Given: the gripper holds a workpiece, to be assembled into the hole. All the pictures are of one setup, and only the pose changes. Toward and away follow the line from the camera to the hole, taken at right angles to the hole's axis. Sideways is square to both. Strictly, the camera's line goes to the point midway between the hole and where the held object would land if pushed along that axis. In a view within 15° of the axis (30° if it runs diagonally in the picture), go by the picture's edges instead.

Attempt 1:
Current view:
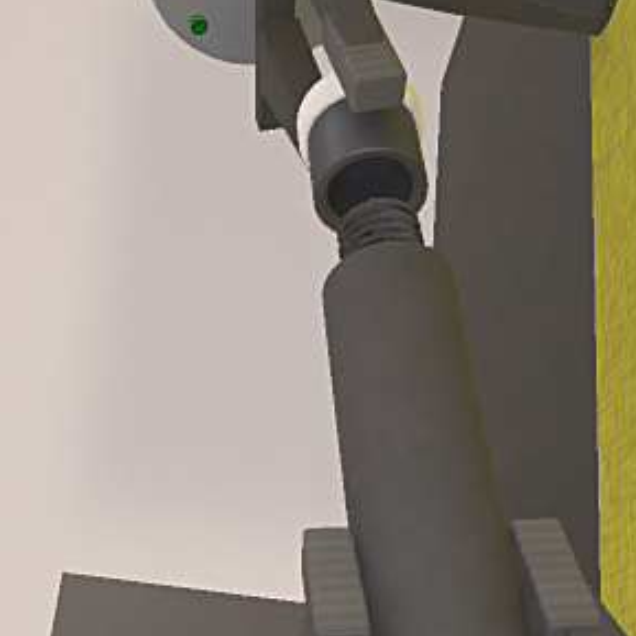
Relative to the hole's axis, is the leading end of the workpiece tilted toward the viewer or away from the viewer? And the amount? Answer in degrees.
toward, 1°
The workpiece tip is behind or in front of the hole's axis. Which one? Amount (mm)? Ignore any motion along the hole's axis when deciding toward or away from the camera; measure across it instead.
in front, 2 mm
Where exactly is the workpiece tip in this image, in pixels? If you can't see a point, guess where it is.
x=378, y=228
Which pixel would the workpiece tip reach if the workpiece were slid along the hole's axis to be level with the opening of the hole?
x=371, y=189
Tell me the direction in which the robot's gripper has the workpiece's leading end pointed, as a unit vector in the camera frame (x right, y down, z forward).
[-0.04, -0.84, 0.53]

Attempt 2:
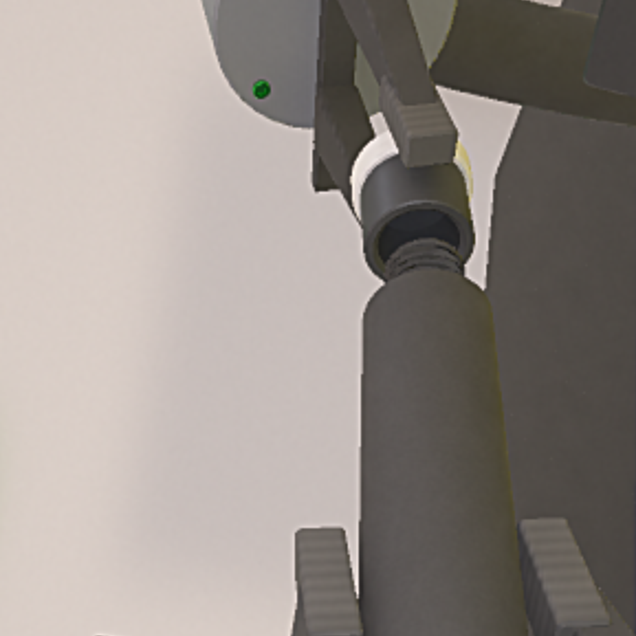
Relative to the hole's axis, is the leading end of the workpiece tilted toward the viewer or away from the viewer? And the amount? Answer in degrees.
away, 4°
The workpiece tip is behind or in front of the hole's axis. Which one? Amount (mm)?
in front, 2 mm
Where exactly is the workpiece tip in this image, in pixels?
x=424, y=270
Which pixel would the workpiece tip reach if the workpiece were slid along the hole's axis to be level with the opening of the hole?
x=420, y=238
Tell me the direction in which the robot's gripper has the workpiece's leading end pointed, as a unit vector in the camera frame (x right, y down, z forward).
[0.09, -0.75, 0.65]

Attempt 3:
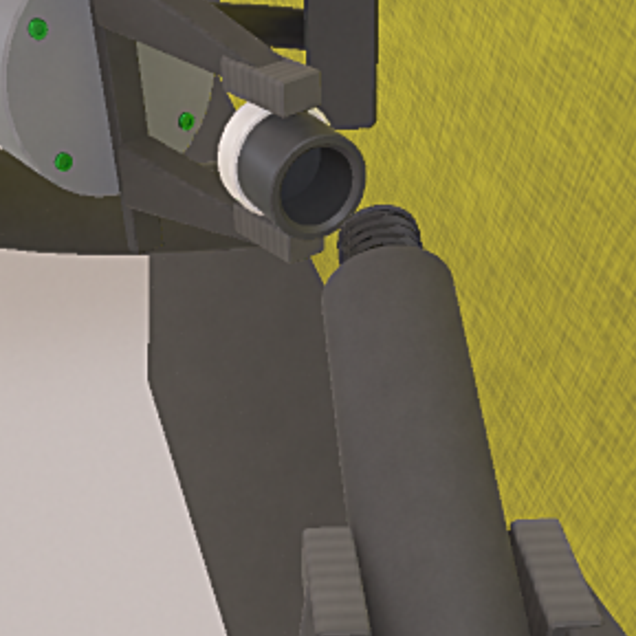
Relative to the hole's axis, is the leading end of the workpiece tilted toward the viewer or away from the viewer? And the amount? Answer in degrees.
away, 5°
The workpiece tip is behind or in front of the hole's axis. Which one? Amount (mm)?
0 mm
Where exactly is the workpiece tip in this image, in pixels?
x=377, y=234
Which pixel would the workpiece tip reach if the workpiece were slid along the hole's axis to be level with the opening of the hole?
x=320, y=189
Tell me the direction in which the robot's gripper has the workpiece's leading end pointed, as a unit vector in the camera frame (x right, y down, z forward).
[-0.04, -0.83, 0.55]

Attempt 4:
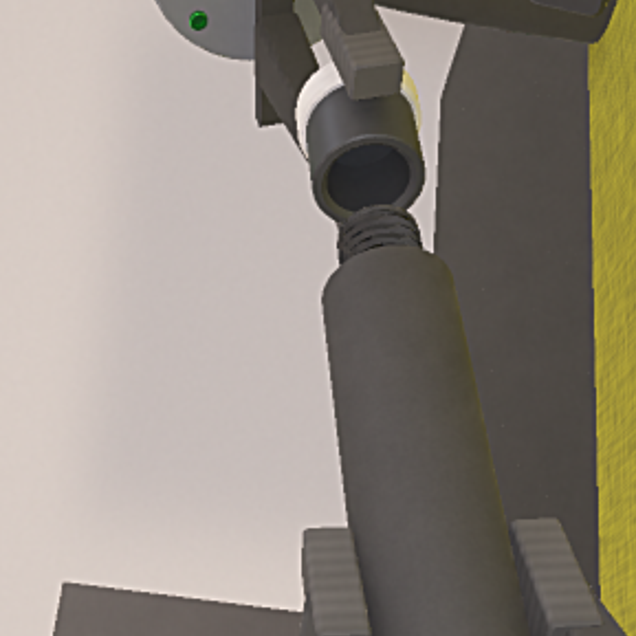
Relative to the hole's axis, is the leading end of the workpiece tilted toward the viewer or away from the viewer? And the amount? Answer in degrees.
0°
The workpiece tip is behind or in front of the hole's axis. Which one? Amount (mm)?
0 mm
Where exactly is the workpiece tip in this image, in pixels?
x=377, y=234
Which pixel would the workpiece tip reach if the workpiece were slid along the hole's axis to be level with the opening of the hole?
x=368, y=183
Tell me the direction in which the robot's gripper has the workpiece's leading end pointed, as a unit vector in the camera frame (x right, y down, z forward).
[-0.04, -0.83, 0.55]

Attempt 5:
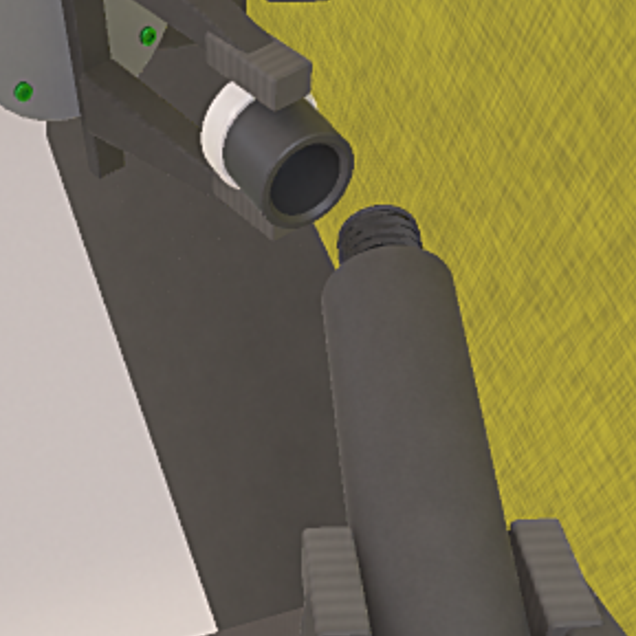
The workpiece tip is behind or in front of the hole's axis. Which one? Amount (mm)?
in front, 4 mm
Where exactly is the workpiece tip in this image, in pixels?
x=377, y=234
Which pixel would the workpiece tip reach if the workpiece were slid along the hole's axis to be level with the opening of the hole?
x=311, y=163
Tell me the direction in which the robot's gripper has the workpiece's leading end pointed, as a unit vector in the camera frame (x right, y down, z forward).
[-0.04, -0.83, 0.55]

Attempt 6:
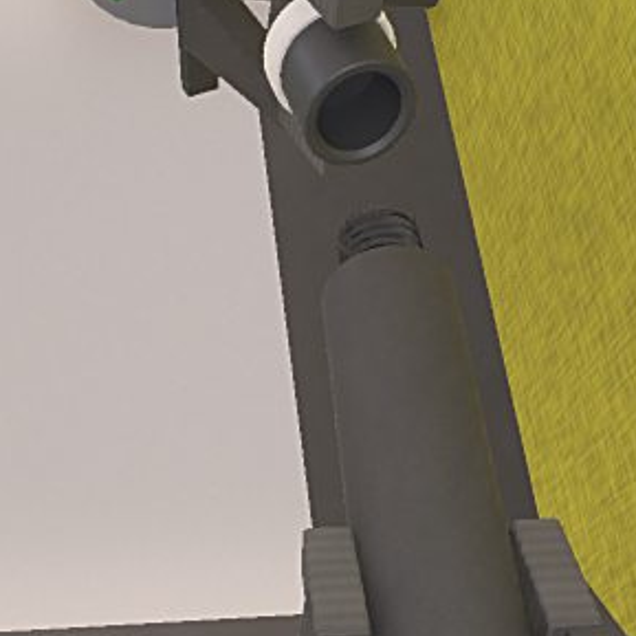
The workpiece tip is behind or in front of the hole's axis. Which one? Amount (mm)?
behind, 12 mm
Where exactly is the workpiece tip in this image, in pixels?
x=377, y=234
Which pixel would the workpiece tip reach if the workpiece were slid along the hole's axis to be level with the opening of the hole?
x=349, y=177
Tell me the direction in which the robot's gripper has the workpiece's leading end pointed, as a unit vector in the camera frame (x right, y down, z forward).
[-0.04, -0.83, 0.55]

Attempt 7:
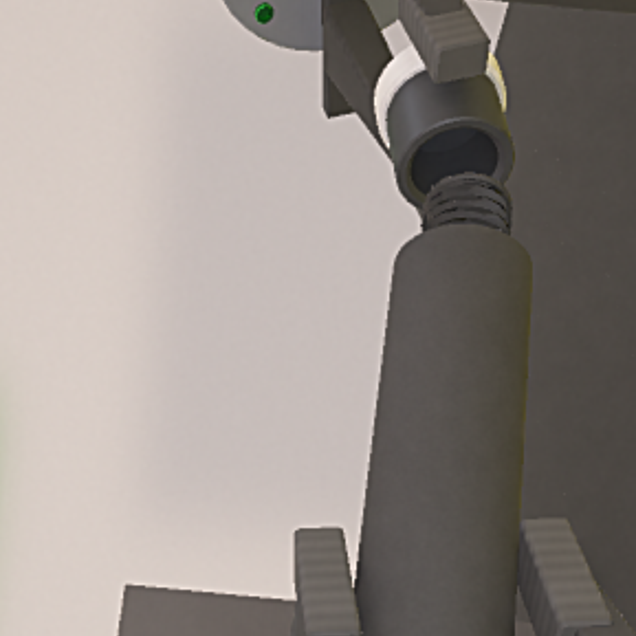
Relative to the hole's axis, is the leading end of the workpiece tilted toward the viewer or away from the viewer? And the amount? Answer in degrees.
toward, 3°
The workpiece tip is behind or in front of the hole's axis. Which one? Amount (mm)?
in front, 3 mm
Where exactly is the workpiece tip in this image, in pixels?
x=468, y=202
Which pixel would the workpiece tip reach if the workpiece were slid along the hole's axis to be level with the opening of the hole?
x=456, y=155
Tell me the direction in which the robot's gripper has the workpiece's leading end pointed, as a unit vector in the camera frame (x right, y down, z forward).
[0.17, -0.89, 0.43]

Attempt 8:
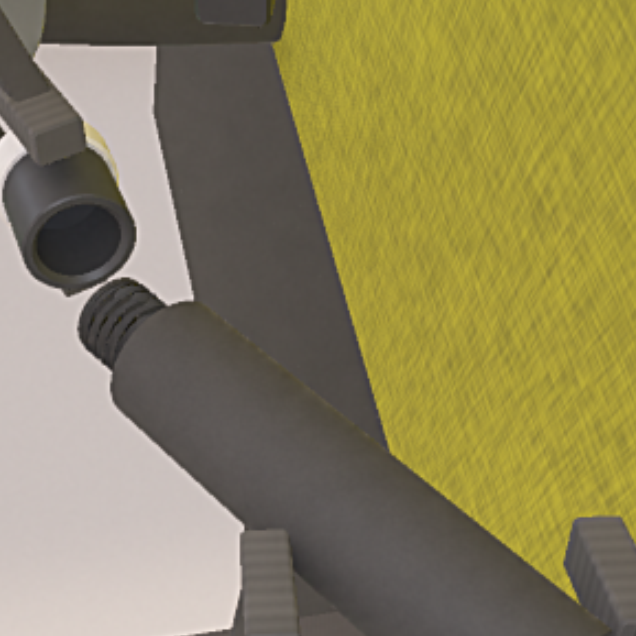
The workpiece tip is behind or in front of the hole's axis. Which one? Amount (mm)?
behind, 2 mm
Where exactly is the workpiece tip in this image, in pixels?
x=110, y=313
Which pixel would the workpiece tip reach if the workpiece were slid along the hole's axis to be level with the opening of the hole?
x=84, y=251
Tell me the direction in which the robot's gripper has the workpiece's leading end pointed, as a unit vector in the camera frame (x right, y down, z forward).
[-0.66, -0.60, 0.45]
